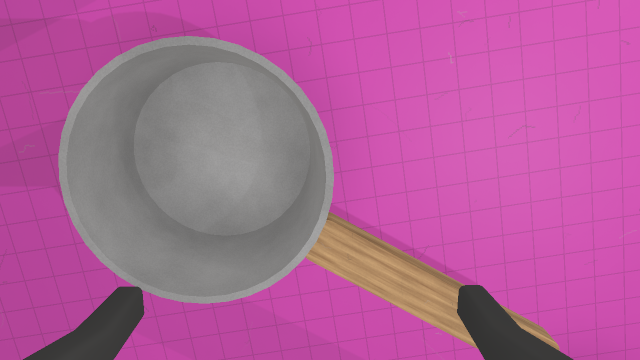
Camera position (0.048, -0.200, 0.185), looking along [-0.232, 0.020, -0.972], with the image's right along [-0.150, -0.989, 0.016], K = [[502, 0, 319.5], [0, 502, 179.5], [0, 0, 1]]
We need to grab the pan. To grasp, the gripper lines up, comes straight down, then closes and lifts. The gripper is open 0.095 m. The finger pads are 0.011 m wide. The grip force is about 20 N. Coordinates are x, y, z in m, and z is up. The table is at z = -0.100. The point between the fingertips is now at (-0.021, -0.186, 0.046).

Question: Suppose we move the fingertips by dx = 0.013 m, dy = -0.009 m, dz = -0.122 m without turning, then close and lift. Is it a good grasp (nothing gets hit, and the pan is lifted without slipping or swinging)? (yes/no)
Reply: yes

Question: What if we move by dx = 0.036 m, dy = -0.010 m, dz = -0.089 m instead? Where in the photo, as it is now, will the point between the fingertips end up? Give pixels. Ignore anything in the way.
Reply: (314, 137)

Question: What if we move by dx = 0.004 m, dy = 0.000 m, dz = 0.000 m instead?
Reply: (299, 290)

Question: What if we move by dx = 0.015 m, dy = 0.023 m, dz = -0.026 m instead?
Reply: (229, 237)
